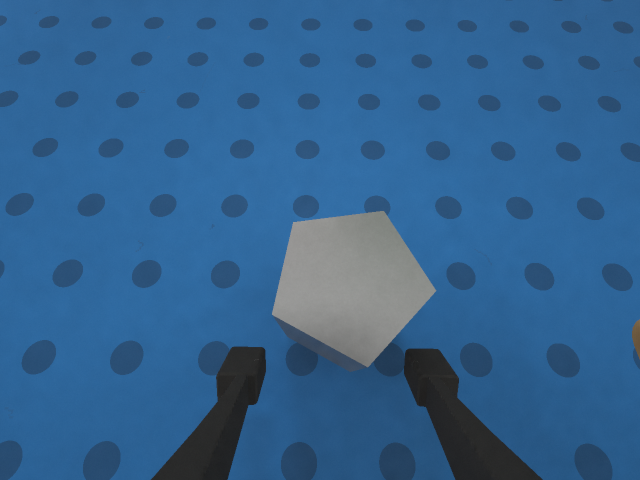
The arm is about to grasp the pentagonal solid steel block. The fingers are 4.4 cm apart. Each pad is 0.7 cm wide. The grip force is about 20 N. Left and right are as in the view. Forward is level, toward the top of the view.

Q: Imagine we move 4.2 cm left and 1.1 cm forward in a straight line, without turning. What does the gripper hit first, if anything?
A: The pentagonal solid steel block
